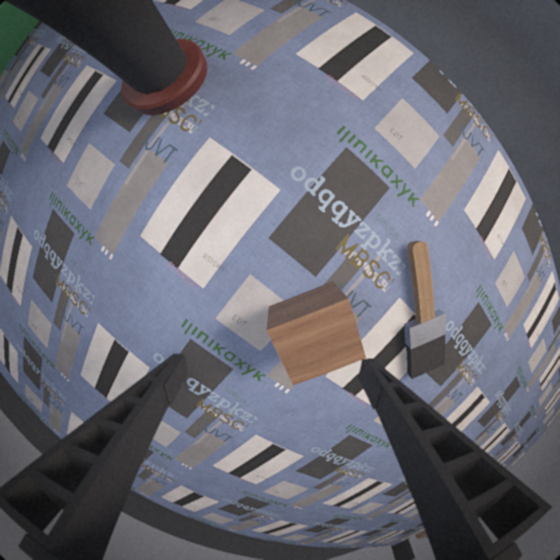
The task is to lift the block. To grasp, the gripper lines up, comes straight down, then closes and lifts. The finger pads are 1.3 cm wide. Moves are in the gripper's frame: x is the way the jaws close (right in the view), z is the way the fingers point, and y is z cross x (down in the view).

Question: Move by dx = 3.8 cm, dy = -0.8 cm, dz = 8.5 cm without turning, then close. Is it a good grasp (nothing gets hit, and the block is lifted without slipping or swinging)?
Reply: No.
